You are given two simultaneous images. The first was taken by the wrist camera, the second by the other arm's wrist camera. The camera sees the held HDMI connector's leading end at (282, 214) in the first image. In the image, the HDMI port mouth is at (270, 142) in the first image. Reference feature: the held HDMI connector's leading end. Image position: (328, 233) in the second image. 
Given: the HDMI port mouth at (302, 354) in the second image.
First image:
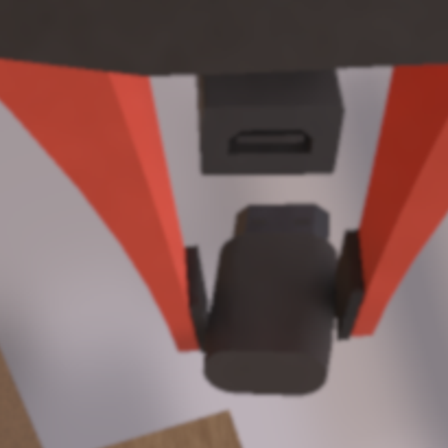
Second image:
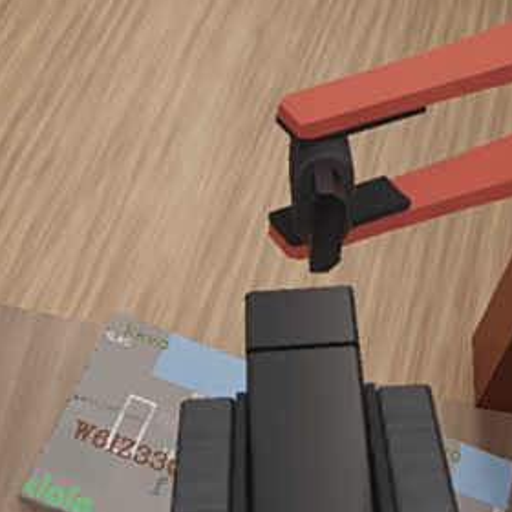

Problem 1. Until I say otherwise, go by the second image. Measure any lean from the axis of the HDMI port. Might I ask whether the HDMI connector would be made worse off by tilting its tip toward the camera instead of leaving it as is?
Yes
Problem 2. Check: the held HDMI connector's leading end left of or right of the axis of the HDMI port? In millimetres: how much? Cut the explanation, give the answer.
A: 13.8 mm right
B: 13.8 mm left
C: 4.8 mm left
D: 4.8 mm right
D
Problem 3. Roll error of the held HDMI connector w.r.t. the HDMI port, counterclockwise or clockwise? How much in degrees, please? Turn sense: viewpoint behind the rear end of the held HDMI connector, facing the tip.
counterclockwise, 7.0°
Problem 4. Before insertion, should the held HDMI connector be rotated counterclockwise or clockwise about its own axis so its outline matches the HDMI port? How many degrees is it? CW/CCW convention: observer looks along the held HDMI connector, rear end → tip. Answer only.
clockwise, 7.0°
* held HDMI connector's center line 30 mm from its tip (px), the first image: (265, 363)
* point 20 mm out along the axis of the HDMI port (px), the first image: (280, 219)
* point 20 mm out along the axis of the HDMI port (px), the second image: (296, 254)
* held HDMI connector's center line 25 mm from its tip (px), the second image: (317, 155)
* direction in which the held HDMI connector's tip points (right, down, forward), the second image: [0.05, 0.45, -0.89]
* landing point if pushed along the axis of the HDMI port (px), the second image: (339, 354)
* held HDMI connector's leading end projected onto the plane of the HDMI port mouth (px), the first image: (270, 117)
